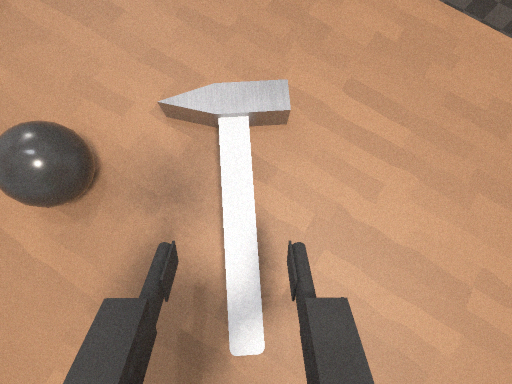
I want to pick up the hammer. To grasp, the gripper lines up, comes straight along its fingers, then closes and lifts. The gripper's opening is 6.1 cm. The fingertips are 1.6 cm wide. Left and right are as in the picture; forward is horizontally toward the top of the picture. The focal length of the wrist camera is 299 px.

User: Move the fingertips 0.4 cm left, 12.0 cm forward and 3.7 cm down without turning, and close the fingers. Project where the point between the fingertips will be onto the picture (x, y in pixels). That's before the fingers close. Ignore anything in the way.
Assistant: [232, 89]

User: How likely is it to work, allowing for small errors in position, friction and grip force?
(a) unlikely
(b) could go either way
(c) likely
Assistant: a

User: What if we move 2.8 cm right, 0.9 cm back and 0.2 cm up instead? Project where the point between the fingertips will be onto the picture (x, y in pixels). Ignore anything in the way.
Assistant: [283, 268]

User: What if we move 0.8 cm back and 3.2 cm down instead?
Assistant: [235, 264]

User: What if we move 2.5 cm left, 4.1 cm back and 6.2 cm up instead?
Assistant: [141, 379]

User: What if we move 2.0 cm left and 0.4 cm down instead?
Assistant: [197, 251]
